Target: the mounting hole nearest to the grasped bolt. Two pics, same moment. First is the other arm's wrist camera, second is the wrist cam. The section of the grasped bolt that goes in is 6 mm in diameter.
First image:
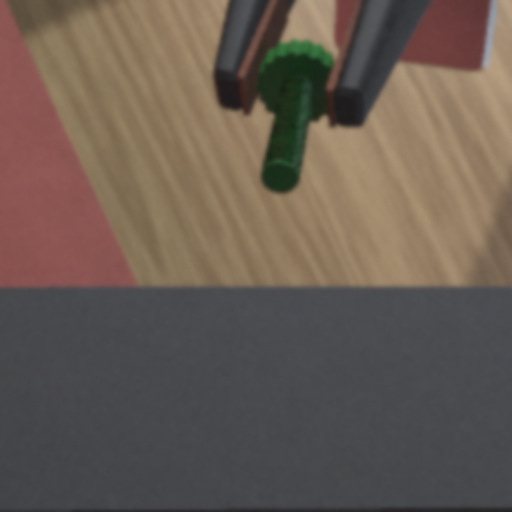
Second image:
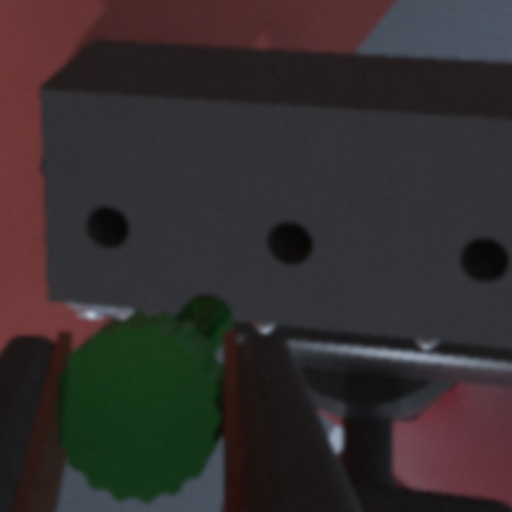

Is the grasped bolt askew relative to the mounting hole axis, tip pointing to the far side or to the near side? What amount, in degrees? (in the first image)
17° to the near side
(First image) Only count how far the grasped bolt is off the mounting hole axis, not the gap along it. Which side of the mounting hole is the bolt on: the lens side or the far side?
the far side
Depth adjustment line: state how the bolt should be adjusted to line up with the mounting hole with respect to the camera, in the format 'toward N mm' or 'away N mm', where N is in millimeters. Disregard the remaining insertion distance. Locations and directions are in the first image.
toward 5.6 mm
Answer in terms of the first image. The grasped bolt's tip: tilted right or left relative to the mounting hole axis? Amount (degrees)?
3° left
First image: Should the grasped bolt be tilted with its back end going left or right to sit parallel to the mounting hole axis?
Left
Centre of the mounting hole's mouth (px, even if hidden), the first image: (302, 343)
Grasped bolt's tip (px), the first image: (279, 178)
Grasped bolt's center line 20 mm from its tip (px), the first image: (293, 112)
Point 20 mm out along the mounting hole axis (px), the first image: (310, 212)
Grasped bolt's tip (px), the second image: (208, 319)
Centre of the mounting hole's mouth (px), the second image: (290, 243)
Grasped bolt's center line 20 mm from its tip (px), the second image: (170, 368)
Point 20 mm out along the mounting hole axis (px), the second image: (267, 317)
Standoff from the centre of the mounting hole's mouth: 30.2 mm
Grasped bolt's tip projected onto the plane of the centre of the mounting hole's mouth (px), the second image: (253, 206)
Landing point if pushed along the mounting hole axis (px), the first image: (262, 363)
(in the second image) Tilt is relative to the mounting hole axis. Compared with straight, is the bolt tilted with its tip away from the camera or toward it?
It's tilted with its tip away from the camera.
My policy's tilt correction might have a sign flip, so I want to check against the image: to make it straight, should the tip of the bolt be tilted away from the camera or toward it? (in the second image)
The tip should be tilted toward the camera.
